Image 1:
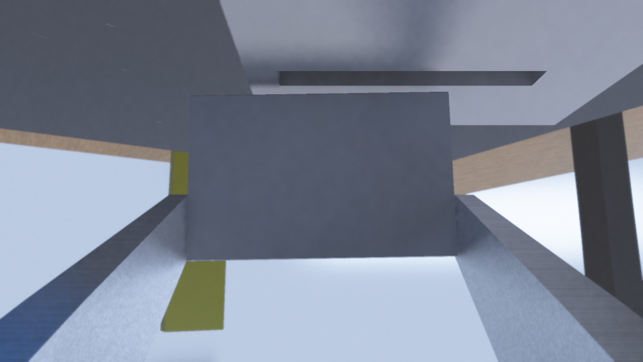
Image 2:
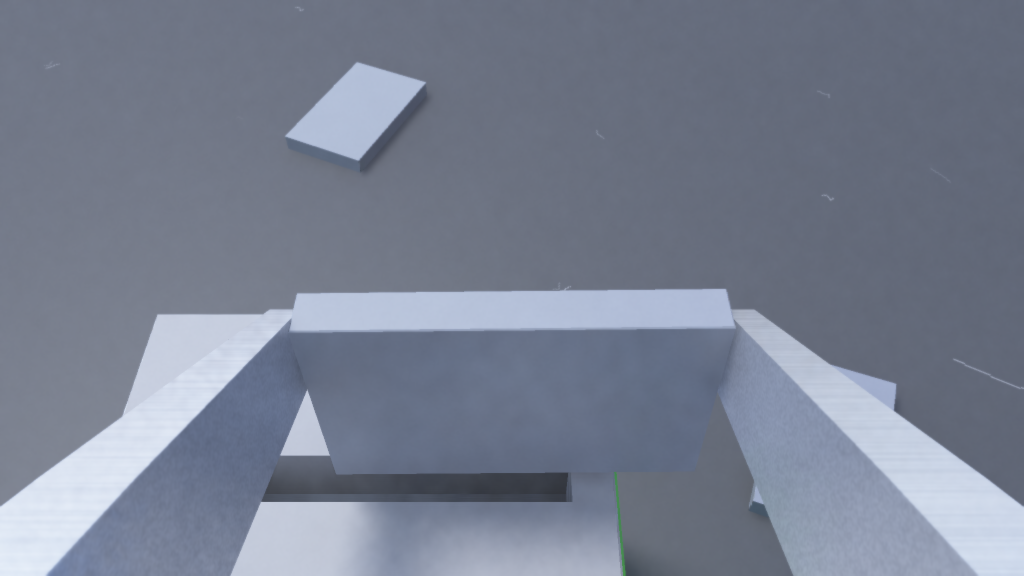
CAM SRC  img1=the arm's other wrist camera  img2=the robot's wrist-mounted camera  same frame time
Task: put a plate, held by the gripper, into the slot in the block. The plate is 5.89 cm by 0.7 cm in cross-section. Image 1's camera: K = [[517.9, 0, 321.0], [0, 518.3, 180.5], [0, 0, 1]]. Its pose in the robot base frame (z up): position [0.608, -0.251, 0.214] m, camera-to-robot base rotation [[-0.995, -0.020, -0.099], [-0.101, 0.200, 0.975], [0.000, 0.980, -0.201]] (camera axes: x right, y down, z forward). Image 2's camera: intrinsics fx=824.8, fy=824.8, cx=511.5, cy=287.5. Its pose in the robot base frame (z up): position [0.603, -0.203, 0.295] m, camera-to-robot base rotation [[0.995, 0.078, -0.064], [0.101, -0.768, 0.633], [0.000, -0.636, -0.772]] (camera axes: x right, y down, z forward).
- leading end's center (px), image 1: (319, 98)
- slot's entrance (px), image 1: (408, 78)
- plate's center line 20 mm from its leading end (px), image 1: (320, 182)
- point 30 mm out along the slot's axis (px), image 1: (413, 206)
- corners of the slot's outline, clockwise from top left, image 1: (276, 71), (547, 71), (531, 85), (279, 85)
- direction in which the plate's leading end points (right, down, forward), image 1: [-0.02, -0.99, 0.15]
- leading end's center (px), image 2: (514, 455)
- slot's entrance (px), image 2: (392, 478)
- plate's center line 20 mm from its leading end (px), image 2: (513, 385)
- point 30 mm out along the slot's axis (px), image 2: (369, 381)
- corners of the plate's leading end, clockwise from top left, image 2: (342, 438), (688, 435), (694, 472), (336, 474)
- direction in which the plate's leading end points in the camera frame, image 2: [0.02, 0.67, 0.74]
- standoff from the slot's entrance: 3.9 mm
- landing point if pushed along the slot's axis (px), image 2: (514, 465)
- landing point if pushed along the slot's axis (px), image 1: (319, 82)
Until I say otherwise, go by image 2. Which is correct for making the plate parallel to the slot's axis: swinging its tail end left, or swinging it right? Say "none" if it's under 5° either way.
none
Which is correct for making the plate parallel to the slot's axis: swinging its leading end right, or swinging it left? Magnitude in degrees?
left, 0.5°
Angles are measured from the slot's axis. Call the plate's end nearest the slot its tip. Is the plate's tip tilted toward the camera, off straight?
Yes.
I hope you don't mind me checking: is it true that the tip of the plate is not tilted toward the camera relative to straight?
No
